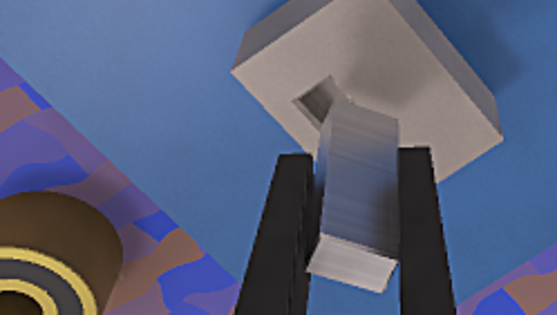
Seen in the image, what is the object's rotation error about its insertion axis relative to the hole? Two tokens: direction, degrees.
anticlockwise 30
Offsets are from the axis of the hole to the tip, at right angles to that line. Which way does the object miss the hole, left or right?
right
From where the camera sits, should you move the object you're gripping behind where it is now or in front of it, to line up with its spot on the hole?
Behind
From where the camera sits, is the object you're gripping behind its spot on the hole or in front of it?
In front
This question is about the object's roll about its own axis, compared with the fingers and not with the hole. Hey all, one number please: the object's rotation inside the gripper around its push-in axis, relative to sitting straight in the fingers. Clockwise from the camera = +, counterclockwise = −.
24°
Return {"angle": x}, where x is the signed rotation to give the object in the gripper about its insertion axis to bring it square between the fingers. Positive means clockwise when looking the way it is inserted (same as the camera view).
{"angle": -24}
